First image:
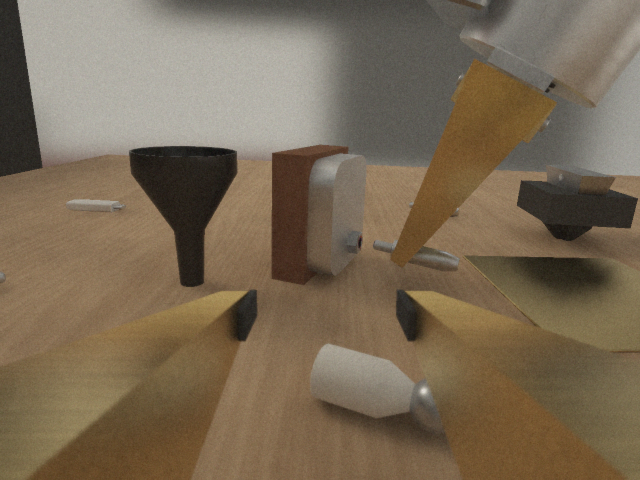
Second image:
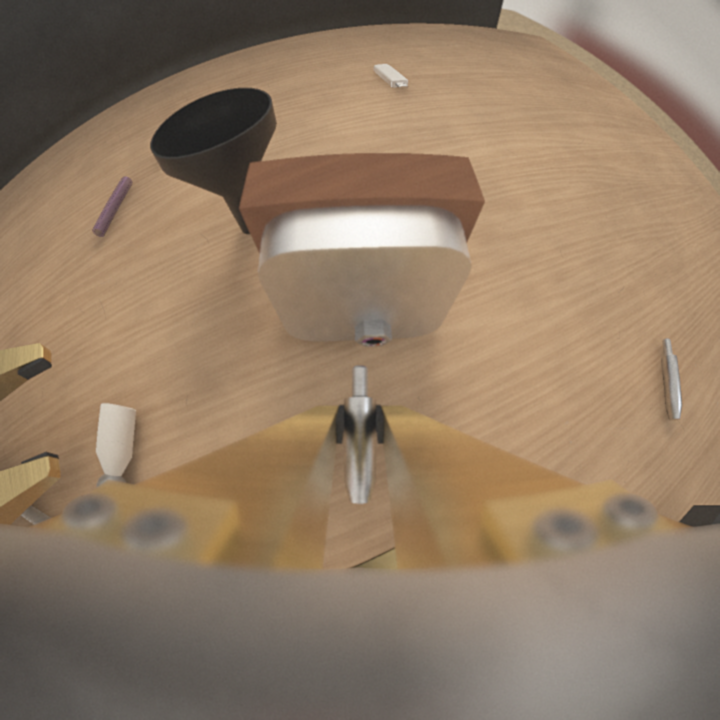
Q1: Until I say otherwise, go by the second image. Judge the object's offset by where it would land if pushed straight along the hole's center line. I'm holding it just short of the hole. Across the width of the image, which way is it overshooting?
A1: To the left.

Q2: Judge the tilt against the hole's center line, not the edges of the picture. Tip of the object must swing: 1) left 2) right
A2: 1

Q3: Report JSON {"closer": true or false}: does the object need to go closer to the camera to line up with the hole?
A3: {"closer": false}

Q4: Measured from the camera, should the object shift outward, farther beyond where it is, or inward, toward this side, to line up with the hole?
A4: Outward

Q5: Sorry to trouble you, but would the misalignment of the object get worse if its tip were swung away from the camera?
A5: No

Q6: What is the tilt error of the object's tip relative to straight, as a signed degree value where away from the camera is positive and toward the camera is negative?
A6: -4.5°
